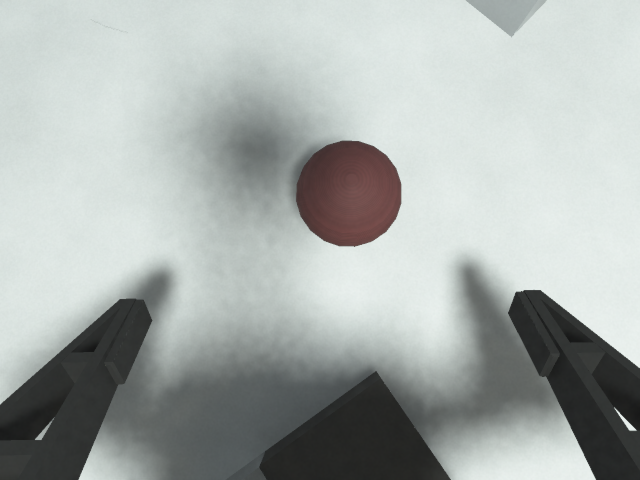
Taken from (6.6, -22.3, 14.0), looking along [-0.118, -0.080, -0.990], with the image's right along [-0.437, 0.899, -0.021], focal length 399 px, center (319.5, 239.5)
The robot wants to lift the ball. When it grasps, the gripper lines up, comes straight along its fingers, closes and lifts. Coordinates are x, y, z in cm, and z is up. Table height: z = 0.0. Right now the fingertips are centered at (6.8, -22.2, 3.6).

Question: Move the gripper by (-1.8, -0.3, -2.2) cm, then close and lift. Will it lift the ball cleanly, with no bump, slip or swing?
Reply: No

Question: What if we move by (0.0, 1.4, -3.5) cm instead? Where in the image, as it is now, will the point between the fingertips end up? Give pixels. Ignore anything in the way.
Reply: (365, 321)

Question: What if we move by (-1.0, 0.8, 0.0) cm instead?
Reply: (373, 286)
